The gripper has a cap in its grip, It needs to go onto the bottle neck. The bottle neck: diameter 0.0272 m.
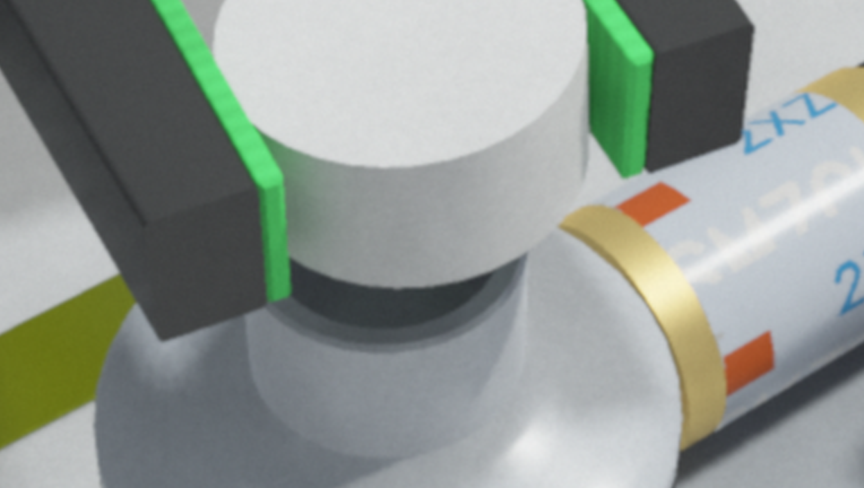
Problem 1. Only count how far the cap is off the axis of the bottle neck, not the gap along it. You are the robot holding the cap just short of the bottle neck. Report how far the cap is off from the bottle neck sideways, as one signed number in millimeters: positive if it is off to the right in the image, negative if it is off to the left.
+2.7 mm

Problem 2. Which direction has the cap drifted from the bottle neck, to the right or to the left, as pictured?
It has drifted to the right.

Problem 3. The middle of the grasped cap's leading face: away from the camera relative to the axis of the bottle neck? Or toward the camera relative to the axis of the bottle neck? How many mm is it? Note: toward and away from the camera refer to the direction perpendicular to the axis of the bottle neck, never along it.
Toward, 5.3 mm

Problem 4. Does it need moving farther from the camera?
Yes.

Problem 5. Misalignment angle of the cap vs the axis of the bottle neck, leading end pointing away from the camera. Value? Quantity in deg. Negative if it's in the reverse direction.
0

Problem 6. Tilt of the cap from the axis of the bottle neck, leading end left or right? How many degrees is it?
Right, 3°

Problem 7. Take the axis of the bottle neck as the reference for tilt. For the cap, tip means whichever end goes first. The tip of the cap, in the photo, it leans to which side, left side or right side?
right

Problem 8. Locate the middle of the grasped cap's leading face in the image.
(412, 155)

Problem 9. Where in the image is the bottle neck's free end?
(384, 238)

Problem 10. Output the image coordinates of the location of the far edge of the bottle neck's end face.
(382, 139)

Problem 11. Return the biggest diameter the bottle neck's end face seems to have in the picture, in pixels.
277 px

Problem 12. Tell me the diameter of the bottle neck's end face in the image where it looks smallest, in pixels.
205 px

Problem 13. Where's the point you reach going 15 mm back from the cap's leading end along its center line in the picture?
(400, 32)

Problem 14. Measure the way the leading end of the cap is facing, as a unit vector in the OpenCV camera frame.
[0.03, 0.66, 0.75]

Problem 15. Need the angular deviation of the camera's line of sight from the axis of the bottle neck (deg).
42°

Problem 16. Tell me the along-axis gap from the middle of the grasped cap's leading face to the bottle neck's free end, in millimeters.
16.8 mm

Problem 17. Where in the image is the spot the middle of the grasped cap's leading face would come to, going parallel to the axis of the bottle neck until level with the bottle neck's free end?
(414, 280)

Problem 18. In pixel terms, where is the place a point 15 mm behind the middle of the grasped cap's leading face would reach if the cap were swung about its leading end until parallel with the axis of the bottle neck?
(410, 31)
